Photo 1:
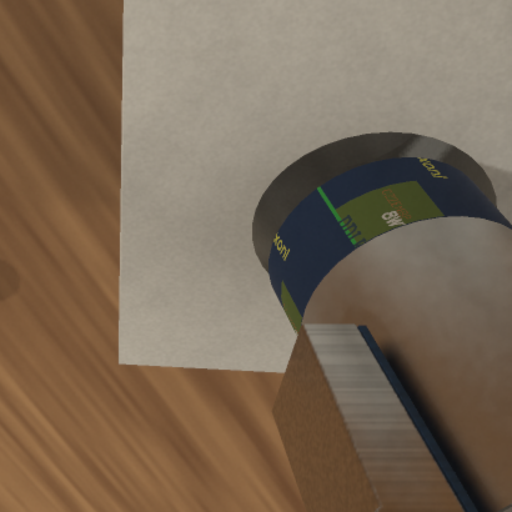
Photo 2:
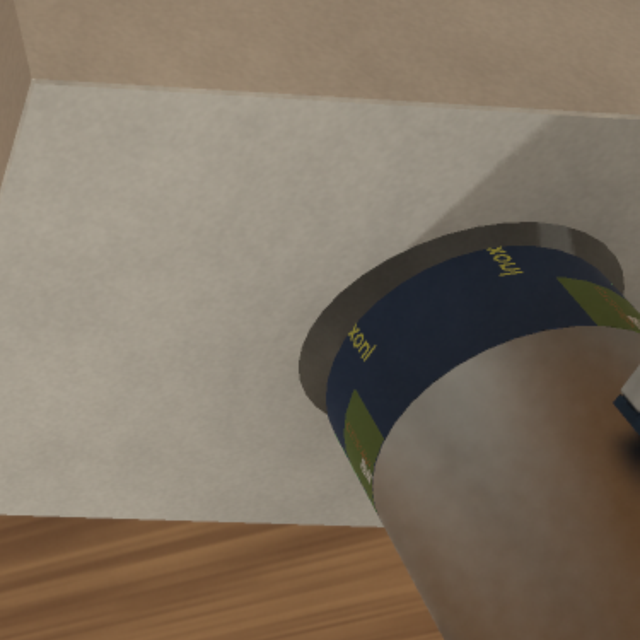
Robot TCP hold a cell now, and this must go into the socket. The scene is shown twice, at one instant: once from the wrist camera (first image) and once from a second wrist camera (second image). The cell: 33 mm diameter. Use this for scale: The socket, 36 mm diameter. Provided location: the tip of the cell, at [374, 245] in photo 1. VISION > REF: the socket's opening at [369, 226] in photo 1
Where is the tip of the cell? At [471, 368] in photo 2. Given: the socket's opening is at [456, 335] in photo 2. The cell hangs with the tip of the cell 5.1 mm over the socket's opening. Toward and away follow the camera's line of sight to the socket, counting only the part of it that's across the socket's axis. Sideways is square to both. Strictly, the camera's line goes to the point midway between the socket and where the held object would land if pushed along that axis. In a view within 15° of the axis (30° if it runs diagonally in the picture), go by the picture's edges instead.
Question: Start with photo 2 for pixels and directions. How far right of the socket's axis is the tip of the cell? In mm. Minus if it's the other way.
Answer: 0.0
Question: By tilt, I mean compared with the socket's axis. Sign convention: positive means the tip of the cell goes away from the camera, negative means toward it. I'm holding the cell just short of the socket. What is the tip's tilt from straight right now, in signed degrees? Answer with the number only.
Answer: 12
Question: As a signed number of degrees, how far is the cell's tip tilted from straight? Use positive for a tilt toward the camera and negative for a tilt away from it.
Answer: -12°
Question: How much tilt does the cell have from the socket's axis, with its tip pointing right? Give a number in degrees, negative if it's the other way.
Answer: -7
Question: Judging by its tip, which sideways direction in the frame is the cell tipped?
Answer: Left
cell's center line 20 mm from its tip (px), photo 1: [429, 327]
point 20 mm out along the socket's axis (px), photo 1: [388, 308]
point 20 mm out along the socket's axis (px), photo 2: [518, 470]
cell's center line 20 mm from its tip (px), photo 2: [549, 478]
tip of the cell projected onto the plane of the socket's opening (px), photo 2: [456, 335]
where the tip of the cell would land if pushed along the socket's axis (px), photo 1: [369, 226]
